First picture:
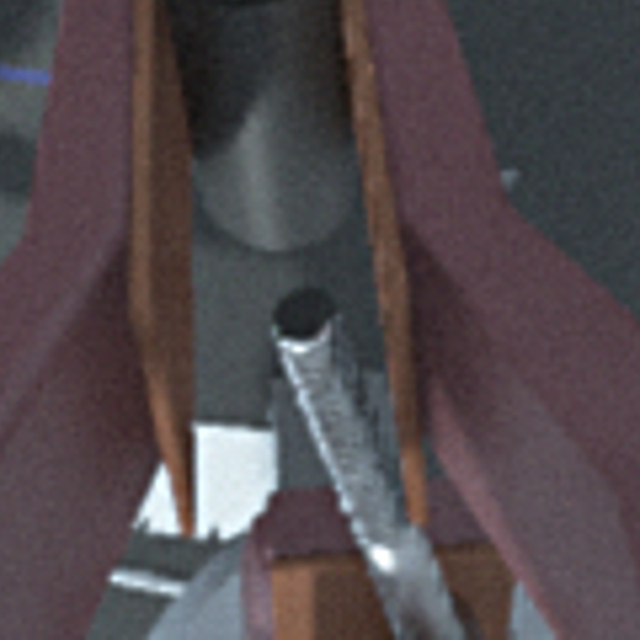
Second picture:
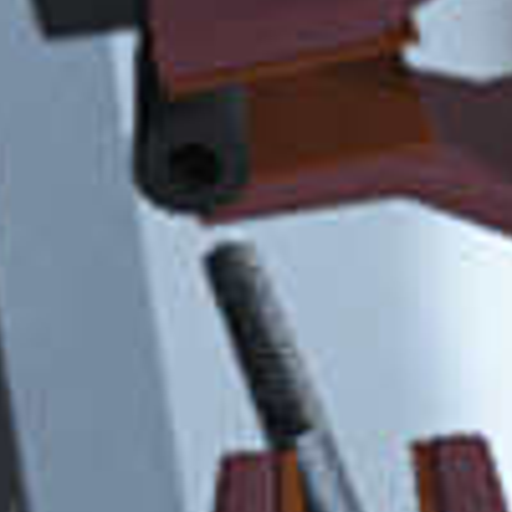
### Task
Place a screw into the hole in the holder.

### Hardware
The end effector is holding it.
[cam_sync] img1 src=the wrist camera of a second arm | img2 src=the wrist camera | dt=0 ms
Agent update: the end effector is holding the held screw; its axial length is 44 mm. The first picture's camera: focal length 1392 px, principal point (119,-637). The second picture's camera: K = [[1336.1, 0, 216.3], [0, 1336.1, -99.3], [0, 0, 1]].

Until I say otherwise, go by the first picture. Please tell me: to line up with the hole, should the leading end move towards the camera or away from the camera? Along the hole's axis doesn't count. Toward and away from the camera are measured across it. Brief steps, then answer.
The first picture: leading end at (302,314), hole at (277,168)
The second picture: leading end at (228,255), hole at (191,168)
Let g be the gap along the axis, d the offset away from the first picture's camera, and s the offset to the right in the first picture
s ≈ 0.3 mm
In the first picture it looks 11.1 mm out along the axis: 0.56 g - 0.83 d = 11.1
In the second picture it looks 9.0 mm out along the axis: 0.61 g + 0.09 d + 0.79 s = 9.0
Solving: g = 14.9 mm, d = -3.3 mm
=> away

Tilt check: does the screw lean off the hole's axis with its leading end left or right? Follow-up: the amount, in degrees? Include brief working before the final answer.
Leading end at (302,314)
30 mm back along its center line: (404,571)
If it were straight, that would be at (329,500)
The difference has a component of 62.6 px right
At about 10.66 px/mm, that's 62.6 / 10.66 = 5.9 mm
Its rear end leans asin(5.9 / 30) = 11° that way, so its leading end points left
=> left, 11°

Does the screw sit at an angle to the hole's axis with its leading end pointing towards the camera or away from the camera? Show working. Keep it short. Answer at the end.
Leading end at (302,314)
30 mm back along its center line: (404,571)
If it were straight, that would be at (329,500)
The difference has a component of 86.9 px towards the camera
At about 12.83 px/mm, that's 86.9 / 12.83 = 6.8 mm
Its rear end leans asin(6.8 / 30) = 13° that way, so its leading end points away from the camera
=> away
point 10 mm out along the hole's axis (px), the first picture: (288,241)
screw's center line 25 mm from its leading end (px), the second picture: (311,471)
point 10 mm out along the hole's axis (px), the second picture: (193,227)
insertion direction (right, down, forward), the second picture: [-0.04, -0.44, 0.90]
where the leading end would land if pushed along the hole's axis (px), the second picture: (222,166)
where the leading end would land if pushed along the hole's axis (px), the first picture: (287,207)

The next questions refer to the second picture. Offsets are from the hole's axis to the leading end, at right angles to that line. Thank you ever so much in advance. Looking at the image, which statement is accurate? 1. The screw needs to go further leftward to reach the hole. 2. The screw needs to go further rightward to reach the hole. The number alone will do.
1

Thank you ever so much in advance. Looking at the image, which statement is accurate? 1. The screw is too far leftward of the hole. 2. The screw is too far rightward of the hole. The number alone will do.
2
